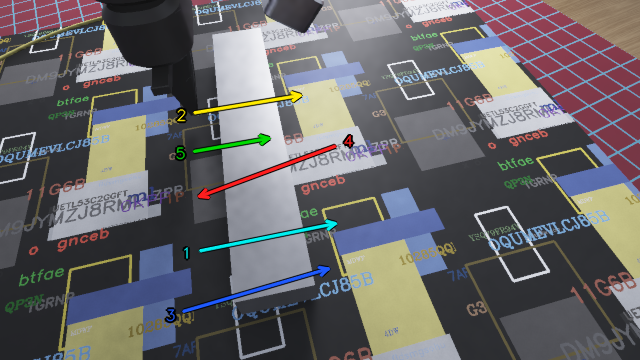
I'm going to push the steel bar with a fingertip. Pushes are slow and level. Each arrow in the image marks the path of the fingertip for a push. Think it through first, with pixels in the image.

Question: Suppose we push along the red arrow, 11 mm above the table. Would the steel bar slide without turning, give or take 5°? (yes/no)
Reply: Center of mass: (253, 138)
Path: (334, 146) to (199, 196)
Looking along the push, its line passes 33 mm left of the center of mass.
Pushing on the left turns it clockwise.
Answer: no
